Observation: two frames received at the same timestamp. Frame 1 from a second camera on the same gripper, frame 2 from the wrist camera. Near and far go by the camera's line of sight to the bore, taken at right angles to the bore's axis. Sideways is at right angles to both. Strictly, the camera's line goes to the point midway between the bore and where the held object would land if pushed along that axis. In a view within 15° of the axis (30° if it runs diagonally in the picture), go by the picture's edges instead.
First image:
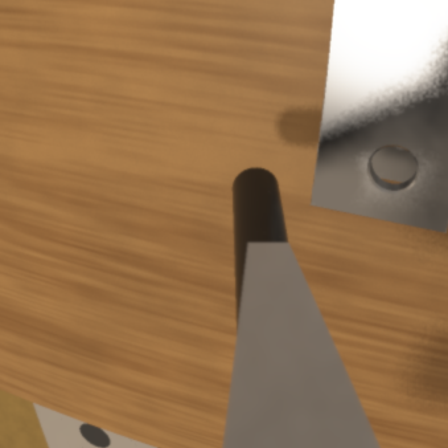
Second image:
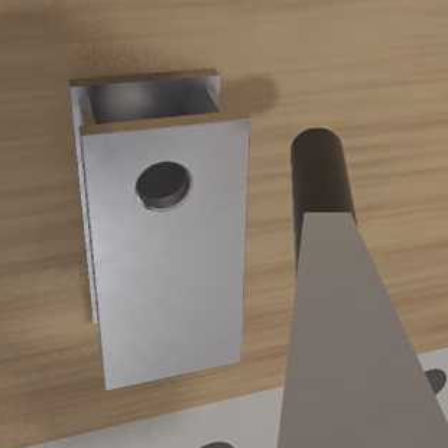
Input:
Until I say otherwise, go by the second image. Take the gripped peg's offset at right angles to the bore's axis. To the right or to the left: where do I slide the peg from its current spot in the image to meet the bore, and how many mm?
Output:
To the left, 41.1 mm
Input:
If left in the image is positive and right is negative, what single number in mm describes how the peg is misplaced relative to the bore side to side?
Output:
-41.1 mm
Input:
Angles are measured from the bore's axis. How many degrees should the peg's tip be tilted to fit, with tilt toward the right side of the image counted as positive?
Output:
-16.6°
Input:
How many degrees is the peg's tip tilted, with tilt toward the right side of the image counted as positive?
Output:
16.6°
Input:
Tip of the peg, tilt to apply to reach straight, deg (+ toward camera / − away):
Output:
9.7°
